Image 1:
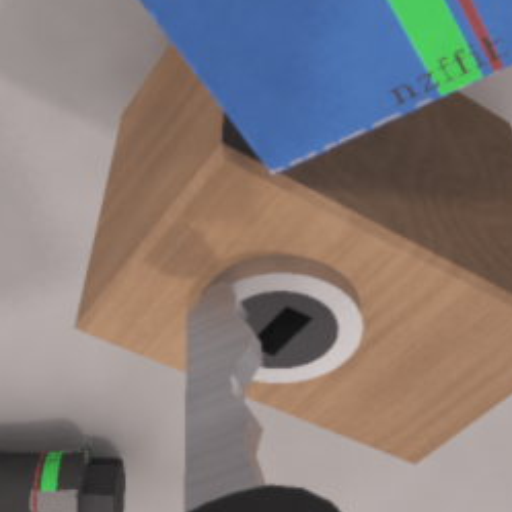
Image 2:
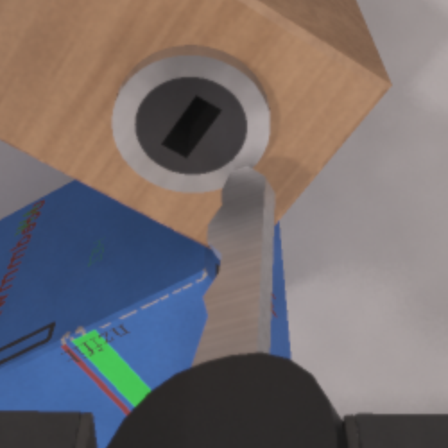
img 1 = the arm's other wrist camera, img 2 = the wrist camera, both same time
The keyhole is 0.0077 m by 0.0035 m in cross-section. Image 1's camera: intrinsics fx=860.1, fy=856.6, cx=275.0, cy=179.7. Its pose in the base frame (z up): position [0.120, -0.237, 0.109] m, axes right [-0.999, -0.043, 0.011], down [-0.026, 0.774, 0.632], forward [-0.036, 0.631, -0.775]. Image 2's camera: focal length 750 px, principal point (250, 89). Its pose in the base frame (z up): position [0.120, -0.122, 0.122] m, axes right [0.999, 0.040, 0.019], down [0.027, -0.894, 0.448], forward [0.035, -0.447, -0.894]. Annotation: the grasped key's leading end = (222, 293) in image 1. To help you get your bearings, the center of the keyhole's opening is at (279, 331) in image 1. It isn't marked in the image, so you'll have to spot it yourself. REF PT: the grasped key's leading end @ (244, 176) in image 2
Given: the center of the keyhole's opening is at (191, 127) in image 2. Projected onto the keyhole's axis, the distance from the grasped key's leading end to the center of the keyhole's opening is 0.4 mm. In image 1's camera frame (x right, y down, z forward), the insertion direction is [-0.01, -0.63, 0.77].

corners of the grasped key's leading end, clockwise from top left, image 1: (207, 287), (225, 280), (237, 298), (219, 305)
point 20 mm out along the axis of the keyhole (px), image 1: (283, 498)
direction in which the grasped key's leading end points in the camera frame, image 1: [-0.08, -0.53, 0.84]
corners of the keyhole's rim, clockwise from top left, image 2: (196, 94), (222, 110), (186, 158), (160, 144)
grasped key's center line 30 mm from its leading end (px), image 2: (224, 405)
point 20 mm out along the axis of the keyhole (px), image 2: (180, 235)
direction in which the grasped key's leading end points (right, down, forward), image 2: [0.05, -0.55, 0.83]
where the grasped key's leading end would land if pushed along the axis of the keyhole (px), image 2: (244, 175)
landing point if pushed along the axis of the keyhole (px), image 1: (222, 290)
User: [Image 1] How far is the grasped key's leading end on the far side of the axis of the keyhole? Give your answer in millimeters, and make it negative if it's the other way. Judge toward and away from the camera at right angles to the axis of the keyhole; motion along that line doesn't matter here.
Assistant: -6.4
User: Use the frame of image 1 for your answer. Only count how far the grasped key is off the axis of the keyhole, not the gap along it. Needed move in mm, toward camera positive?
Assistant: -6.4 mm
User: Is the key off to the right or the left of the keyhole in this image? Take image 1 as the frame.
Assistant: The left
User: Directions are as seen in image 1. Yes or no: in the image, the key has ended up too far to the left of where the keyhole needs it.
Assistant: Yes
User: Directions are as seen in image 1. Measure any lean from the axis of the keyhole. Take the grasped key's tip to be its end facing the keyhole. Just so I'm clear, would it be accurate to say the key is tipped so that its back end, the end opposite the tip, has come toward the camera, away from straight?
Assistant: Yes
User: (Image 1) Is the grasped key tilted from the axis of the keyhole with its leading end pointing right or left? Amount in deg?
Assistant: left, 3.7 degrees
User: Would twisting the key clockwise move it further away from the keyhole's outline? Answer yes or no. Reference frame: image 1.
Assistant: Yes
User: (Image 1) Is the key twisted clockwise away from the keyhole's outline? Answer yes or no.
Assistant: Yes
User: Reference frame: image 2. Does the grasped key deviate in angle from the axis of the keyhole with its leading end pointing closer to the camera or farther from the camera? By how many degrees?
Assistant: closer, 7.2 degrees
